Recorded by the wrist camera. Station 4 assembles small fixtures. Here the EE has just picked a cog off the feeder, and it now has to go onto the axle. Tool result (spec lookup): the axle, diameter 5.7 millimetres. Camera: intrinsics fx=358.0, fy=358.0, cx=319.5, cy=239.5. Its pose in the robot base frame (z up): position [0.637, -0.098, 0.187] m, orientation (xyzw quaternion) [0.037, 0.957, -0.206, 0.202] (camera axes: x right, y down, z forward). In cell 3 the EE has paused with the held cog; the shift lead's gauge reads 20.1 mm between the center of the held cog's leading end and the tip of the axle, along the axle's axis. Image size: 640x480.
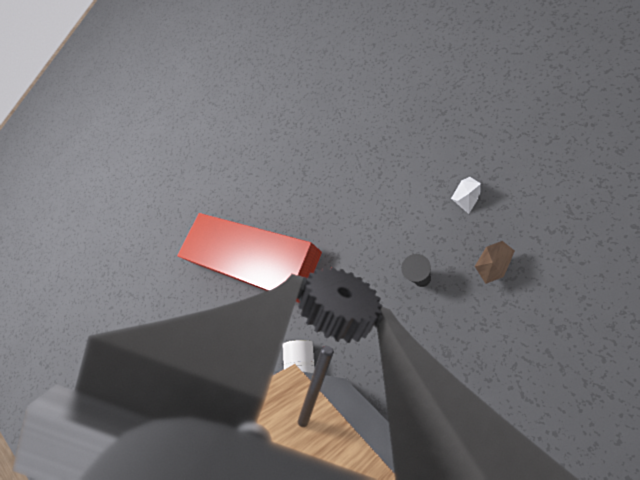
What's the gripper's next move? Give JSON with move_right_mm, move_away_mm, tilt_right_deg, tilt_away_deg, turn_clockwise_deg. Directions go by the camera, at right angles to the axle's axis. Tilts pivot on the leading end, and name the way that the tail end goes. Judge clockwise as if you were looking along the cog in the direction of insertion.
{"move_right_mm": 2.1, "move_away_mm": -0.9, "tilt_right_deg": -5, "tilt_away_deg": -2, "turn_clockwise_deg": 0}
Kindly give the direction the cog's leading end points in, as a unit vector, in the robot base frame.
[0.59, 0.55, -0.58]
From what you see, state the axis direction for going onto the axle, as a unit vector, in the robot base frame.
[0.52, 0.56, -0.64]
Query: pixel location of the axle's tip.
(327, 349)
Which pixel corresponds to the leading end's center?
(335, 312)
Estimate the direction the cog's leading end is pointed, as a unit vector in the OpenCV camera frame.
[-0.32, 0.82, 0.48]
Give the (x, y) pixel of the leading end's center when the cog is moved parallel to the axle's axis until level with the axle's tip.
(323, 346)
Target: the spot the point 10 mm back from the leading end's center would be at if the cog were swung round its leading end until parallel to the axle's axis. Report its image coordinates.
(341, 293)
